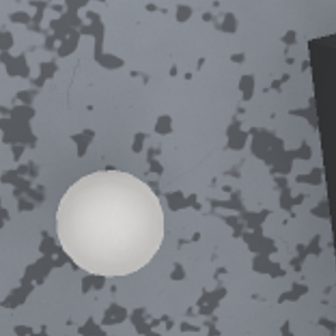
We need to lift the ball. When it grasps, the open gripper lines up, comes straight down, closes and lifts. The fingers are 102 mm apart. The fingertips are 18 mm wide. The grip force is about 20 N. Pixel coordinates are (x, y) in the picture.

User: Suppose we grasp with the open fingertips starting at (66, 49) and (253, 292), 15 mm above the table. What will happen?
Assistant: A finger catches its edge, and pushes it aside.
